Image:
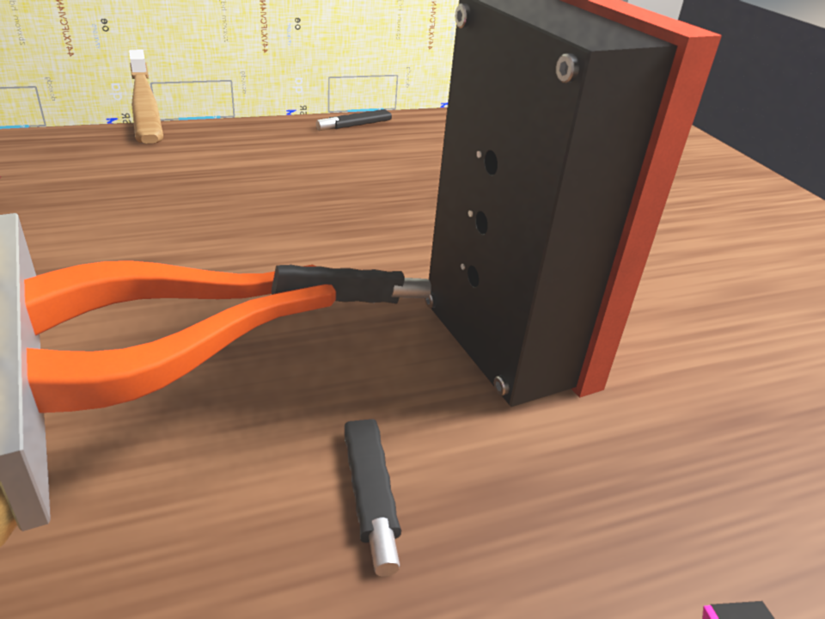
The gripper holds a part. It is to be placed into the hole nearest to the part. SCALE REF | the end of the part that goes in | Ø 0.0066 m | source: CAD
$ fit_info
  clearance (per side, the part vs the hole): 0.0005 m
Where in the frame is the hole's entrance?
x=473, y=276
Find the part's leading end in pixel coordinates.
x=426, y=288
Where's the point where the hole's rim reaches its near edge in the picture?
x=478, y=275
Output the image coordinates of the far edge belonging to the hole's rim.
x=467, y=277
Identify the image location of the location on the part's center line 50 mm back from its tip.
x=277, y=282
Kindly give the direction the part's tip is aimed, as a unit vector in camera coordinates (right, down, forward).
[0.90, 0.03, 0.43]
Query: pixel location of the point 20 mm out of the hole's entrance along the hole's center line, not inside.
x=420, y=287
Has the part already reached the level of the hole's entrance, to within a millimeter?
no
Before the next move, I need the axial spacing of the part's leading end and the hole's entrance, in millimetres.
18.4 mm
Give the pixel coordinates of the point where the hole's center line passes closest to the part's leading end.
x=425, y=286
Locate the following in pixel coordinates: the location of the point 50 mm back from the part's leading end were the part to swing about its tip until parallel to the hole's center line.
x=278, y=319
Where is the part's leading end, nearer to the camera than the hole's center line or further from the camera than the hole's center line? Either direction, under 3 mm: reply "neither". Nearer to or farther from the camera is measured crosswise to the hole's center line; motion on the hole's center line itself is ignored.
neither
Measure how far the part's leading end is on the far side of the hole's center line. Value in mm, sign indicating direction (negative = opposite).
-1.0
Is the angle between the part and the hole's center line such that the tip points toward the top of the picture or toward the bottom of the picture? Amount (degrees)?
down, 13°
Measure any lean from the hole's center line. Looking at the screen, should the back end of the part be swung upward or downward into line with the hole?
downward
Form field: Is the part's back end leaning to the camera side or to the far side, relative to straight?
The back end leans 3° to the camera side.
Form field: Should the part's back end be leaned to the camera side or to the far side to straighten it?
The back end should be leaned 3° to the far side.
